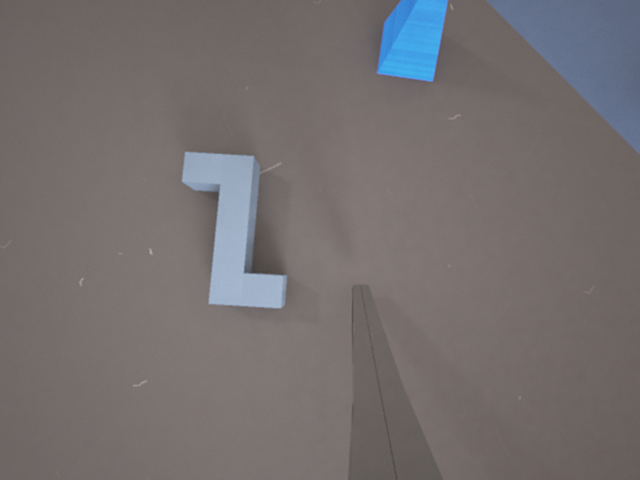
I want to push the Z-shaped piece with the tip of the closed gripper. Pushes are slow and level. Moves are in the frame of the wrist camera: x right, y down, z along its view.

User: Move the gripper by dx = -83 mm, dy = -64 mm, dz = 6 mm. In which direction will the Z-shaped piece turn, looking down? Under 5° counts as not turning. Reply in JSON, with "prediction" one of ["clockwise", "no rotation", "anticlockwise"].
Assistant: {"prediction": "anticlockwise"}

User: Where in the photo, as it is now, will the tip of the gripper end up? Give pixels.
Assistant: [216, 176]

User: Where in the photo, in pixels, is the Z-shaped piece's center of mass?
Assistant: [236, 230]
